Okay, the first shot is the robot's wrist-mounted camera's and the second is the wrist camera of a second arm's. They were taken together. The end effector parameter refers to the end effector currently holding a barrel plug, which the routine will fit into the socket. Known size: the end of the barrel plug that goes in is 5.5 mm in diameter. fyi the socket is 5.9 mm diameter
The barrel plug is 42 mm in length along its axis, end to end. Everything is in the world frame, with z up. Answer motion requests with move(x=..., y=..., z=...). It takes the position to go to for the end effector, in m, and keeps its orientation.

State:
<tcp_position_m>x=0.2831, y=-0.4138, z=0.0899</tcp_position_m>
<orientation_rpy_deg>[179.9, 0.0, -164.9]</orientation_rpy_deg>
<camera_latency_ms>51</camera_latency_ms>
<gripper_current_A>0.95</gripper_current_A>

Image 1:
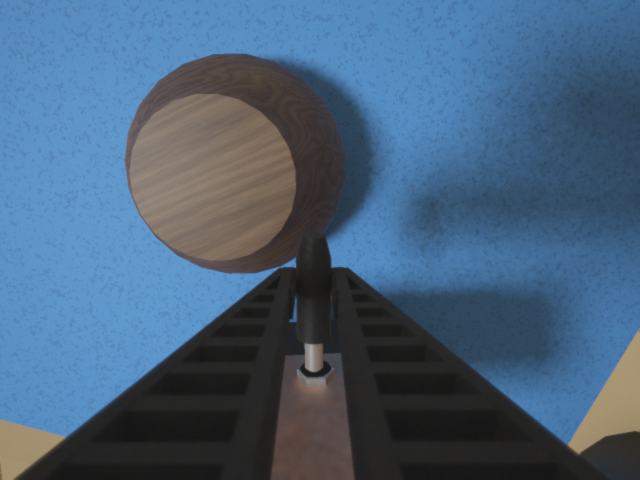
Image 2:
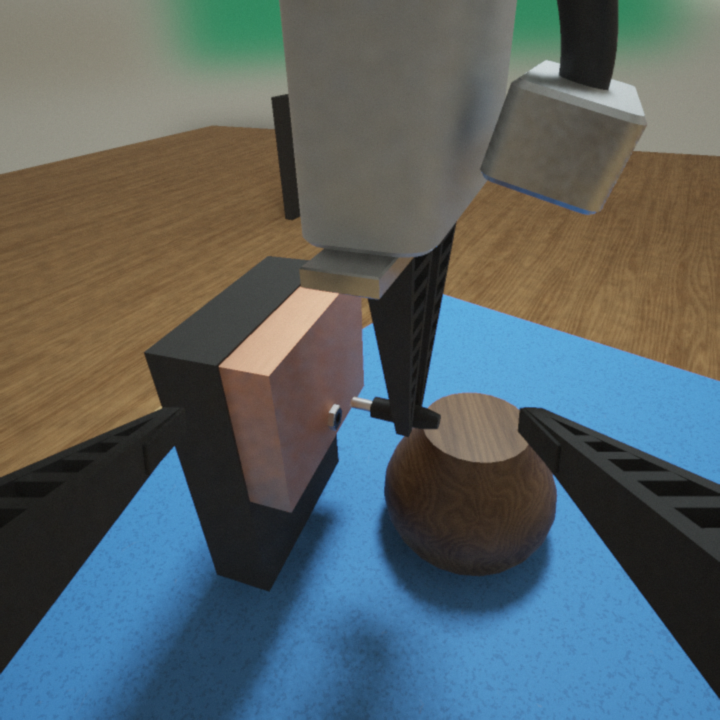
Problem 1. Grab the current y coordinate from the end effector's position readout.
-0.4138
